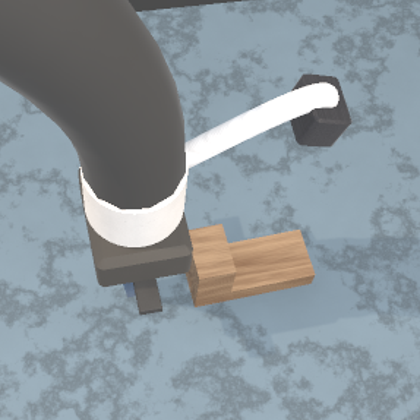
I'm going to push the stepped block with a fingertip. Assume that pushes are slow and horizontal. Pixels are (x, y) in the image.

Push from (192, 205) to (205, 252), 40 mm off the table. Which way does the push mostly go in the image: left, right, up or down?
down

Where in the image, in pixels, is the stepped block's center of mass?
(233, 265)

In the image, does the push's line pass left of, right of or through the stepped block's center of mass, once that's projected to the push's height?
Left of it

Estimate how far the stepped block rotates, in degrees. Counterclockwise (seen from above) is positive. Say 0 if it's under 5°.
23
